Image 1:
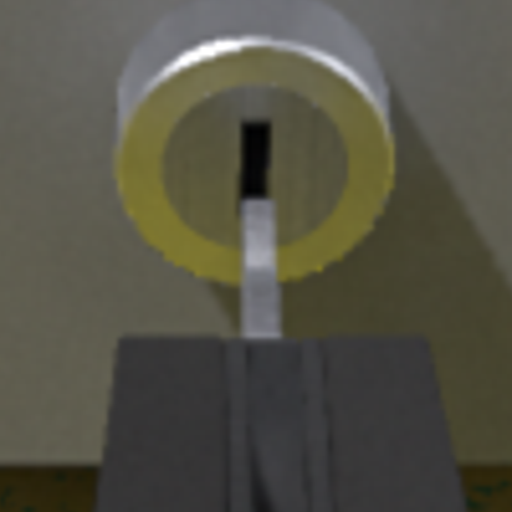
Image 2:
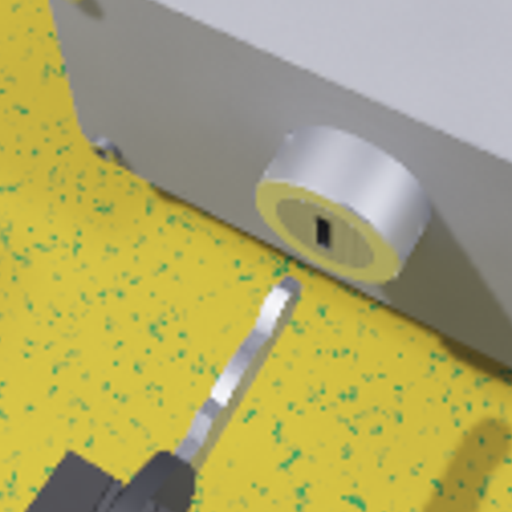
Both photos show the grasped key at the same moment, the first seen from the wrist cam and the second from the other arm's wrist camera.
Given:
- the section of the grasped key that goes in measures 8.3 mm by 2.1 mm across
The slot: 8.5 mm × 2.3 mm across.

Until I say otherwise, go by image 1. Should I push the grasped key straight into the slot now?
Yes. It's lined up and straight, so guide it straight in.
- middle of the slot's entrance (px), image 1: [254, 169]
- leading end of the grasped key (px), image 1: [257, 221]
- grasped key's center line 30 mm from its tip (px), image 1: [266, 458]
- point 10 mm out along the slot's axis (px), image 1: [257, 235]
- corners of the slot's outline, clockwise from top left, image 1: [240, 119], [271, 119], [268, 217], [238, 217]
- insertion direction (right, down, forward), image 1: [0.00, -0.61, 0.79]
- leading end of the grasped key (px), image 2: [294, 282]
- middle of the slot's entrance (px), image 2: [324, 233]
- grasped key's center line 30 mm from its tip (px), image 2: [173, 482]
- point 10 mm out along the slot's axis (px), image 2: [287, 294]
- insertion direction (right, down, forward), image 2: [0.55, -0.71, 0.43]
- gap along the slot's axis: 8.1 mm
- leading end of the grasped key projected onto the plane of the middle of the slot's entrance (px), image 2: [324, 232]
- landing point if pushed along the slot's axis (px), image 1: [254, 168]
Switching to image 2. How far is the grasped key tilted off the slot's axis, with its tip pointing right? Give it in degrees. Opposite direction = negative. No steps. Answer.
0.2
